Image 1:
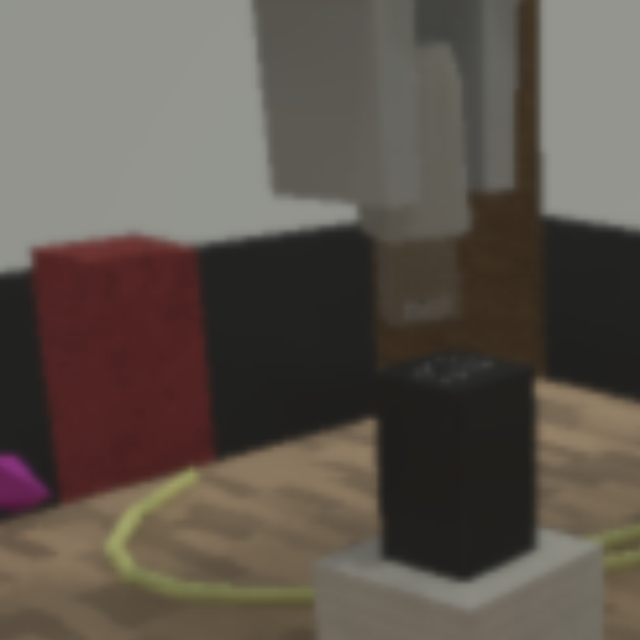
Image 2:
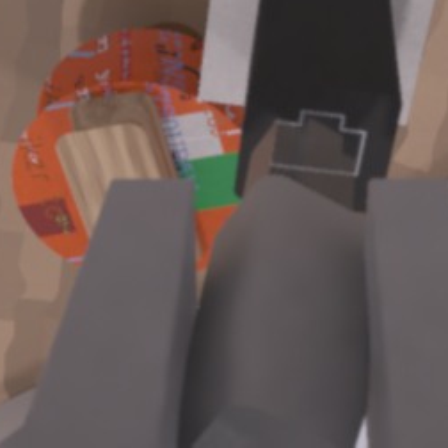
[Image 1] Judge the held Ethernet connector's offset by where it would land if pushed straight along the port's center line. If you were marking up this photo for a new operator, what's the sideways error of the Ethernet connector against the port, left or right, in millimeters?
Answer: Left, 5.3 mm

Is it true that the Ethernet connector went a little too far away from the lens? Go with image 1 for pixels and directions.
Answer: Yes

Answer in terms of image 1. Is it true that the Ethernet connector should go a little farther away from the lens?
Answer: No

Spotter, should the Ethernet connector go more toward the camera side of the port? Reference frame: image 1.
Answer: Yes

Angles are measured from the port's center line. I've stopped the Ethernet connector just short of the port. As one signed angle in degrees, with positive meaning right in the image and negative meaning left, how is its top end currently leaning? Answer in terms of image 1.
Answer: -2°

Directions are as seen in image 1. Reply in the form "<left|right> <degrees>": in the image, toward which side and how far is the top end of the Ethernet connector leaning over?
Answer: left 2

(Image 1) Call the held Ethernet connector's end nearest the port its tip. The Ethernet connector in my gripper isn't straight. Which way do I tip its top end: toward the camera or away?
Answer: Away from the camera.

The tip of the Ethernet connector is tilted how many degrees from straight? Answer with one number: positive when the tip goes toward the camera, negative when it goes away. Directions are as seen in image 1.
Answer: -3°

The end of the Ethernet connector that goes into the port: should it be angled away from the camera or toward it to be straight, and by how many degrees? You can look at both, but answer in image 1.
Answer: Toward the camera, 3°
